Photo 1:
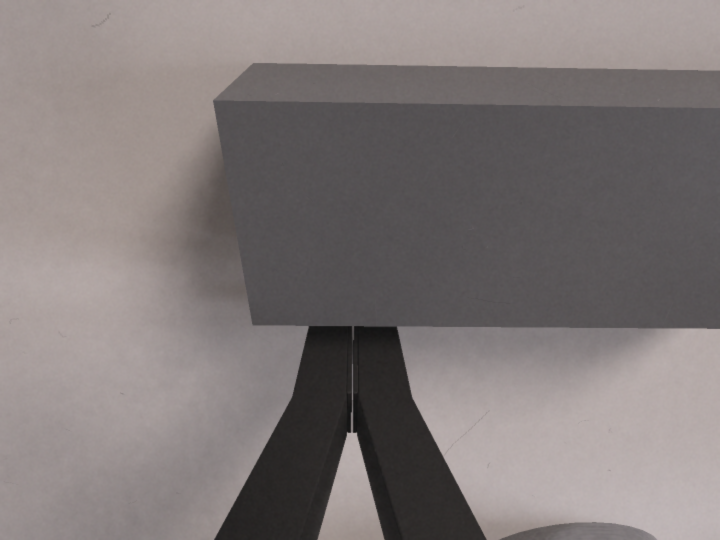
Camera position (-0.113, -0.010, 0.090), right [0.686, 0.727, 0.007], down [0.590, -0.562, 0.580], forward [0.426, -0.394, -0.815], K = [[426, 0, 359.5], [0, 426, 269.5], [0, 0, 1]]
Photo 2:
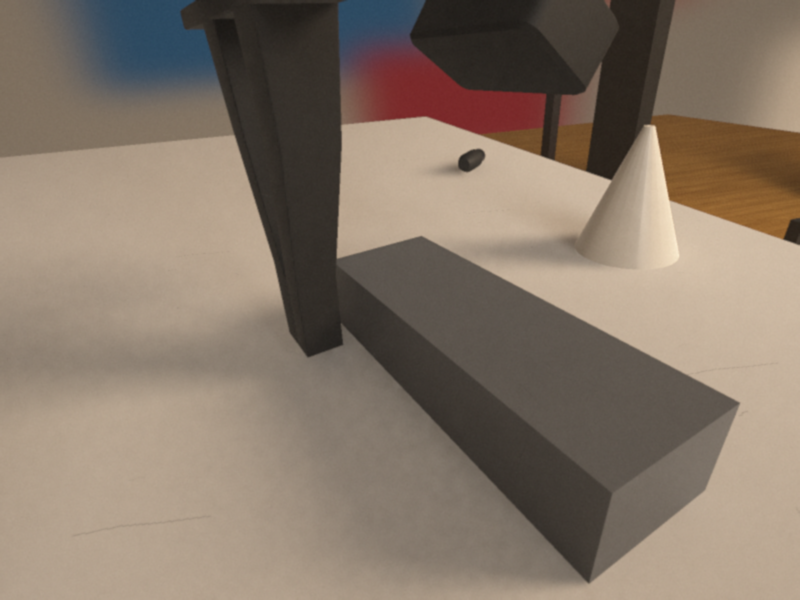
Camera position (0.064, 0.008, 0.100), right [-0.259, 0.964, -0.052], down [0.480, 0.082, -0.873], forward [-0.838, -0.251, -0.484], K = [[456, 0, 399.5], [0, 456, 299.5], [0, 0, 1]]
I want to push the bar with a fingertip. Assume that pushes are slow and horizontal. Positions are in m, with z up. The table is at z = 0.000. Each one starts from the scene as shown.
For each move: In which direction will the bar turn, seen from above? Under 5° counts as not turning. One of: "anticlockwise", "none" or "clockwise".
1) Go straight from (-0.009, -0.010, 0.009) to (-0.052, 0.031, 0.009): anticlockwise
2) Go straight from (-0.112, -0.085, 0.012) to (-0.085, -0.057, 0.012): none
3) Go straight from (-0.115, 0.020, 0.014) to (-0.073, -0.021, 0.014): anticlockwise
